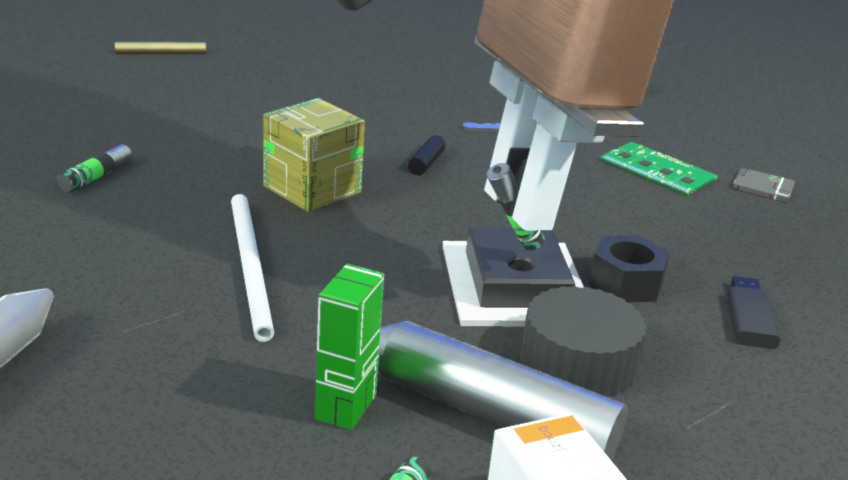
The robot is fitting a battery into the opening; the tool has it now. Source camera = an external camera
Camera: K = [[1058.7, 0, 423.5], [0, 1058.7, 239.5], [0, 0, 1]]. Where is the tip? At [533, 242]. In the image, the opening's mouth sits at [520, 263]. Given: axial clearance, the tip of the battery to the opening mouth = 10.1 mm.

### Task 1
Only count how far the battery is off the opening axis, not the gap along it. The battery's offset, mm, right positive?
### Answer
4.3 mm

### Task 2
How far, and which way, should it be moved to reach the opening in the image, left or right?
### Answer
4.3 mm left

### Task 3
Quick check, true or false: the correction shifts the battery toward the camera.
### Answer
True

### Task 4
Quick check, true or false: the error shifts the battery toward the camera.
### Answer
False

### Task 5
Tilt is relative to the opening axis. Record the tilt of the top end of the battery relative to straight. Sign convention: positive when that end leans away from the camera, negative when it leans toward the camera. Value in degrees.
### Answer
-16°

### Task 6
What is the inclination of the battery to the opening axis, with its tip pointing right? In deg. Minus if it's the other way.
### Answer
26

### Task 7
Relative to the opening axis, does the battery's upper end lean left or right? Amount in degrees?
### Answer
Left, 26 degrees

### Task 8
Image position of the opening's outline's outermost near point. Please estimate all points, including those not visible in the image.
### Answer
[520, 269]

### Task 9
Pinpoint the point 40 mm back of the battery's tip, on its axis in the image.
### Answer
[501, 177]

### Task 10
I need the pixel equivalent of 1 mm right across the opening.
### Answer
2.2

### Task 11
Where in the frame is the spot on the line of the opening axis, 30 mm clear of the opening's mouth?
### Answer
[529, 204]

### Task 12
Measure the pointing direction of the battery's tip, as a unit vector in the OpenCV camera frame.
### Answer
[0.41, 0.69, 0.60]

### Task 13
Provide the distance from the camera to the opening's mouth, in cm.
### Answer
47.6 cm

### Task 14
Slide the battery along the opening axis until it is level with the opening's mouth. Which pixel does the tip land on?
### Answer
[530, 262]

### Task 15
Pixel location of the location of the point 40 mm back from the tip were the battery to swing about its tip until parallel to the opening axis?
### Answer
[545, 161]

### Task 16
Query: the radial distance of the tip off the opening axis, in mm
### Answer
5.1 mm
